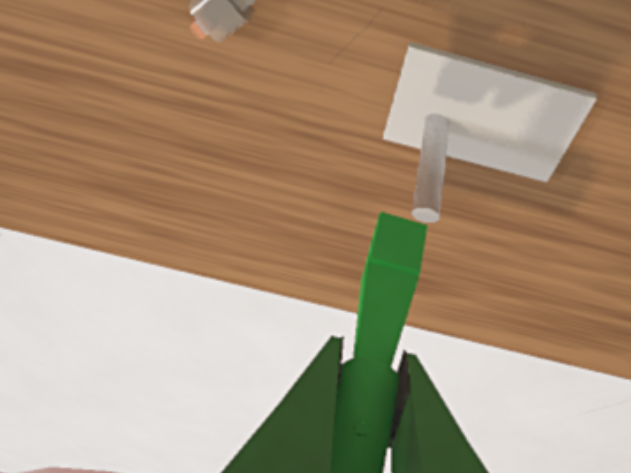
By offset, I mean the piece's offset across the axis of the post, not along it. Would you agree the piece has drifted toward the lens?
Yes
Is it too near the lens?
Yes
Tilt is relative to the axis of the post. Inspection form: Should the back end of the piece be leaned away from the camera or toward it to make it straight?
The back end should be leaned 8° away from the camera.
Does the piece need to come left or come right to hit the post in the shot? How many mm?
Right, 7.9 mm
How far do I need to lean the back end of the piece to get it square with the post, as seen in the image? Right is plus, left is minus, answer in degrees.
2°
